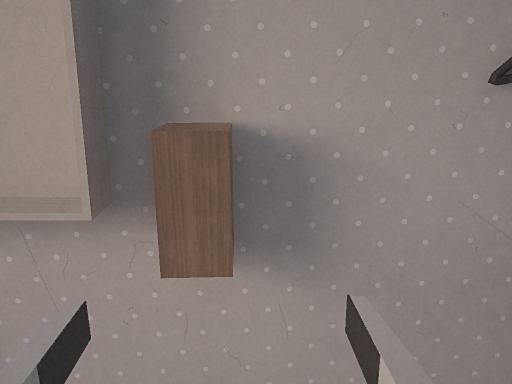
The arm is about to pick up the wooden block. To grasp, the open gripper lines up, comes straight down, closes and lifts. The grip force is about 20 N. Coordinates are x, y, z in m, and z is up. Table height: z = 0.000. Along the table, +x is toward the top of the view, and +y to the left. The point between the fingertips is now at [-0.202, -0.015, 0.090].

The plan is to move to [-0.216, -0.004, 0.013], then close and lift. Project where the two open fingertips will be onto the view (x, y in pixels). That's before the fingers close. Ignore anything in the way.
[122, 262] and [290, 258]

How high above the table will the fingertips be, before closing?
0.013 m

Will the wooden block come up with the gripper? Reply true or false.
true

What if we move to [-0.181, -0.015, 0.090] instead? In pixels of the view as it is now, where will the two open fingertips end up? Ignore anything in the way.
[80, 268] and [347, 261]

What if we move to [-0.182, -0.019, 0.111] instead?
[67, 298] and [377, 290]

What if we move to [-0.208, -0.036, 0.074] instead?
[155, 309] and [383, 302]

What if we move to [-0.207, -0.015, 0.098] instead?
[82, 344] and [350, 336]

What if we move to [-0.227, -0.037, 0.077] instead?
[160, 354] and [385, 347]

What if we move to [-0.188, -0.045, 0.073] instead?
[176, 262] and [409, 256]
